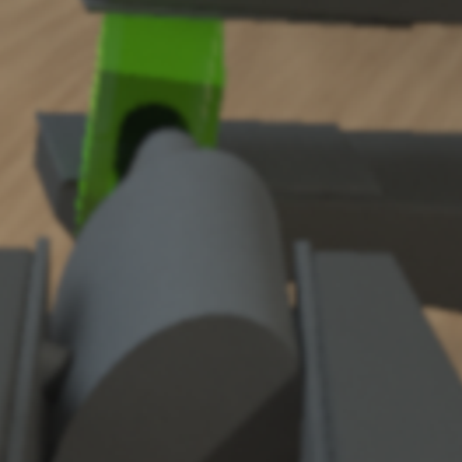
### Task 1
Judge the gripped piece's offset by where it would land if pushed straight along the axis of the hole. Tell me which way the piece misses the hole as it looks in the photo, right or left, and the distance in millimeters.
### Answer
Right, 0.7 millimeters

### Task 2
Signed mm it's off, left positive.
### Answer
-0.7 mm

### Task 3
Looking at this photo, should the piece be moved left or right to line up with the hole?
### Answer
It should be moved left.

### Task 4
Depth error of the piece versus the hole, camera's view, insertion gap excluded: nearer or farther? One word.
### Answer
nearer

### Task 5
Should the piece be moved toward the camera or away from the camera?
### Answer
away from the camera

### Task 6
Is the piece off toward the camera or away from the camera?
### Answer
toward the camera

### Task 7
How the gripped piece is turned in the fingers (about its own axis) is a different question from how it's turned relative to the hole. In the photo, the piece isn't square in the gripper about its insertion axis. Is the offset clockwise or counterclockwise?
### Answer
Clockwise

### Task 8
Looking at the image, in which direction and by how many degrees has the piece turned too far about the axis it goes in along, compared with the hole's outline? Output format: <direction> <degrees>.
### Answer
clockwise 14.1

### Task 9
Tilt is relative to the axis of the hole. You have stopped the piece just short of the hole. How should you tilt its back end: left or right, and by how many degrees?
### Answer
Left, 2.3°

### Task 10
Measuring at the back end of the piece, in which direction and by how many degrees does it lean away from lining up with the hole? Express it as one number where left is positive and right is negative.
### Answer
-2.3°

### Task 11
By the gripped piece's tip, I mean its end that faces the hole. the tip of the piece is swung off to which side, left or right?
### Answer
left
